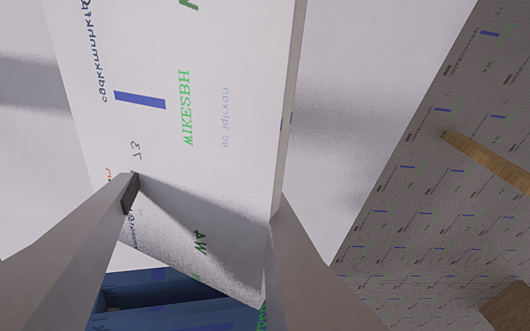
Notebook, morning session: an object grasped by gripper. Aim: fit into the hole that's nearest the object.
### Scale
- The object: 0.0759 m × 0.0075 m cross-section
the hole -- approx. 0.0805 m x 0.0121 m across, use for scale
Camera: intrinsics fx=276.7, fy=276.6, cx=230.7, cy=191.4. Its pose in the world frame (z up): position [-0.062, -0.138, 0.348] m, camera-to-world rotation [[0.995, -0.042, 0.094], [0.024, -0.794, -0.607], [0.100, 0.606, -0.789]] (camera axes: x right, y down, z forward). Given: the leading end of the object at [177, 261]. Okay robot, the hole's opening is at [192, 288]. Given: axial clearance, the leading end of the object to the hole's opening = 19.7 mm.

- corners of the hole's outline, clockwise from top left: [100, 287], [274, 268], [282, 289], [93, 312]
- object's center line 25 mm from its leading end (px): [171, 210]
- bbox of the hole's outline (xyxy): [93, 268, 282, 312]
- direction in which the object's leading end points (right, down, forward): [-0.02, 0.85, 0.52]
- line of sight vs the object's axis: 45 degrees
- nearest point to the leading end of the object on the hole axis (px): [190, 258]
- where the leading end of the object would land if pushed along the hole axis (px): [180, 291]
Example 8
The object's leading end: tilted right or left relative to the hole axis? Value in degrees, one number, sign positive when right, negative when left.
+1
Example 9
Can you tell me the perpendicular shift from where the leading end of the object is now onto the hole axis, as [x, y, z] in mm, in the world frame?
[5.4, -0.2, -1.0]
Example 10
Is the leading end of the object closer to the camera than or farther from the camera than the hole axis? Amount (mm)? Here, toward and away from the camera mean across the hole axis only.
0.5 mm closer
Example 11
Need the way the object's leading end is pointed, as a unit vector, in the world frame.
[-0.01, -0.99, 0.11]
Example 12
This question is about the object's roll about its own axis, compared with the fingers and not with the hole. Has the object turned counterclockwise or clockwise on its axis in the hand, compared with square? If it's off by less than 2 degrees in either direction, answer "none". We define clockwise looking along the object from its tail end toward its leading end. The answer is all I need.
clockwise
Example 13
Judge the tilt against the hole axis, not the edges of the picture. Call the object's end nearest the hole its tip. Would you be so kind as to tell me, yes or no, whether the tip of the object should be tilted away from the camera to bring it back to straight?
Yes
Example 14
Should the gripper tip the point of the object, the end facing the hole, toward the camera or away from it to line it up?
Away from it
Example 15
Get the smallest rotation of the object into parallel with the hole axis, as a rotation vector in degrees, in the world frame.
[3, 0, -1]
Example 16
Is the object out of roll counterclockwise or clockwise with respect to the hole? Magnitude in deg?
40 degrees clockwise
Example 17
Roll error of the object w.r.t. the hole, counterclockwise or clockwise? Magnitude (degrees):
40 degrees clockwise
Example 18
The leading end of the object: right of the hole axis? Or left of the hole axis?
left
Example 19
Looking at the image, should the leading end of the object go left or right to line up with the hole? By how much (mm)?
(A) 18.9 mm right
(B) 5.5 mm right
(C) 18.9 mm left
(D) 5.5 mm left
B
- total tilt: 4 degrees
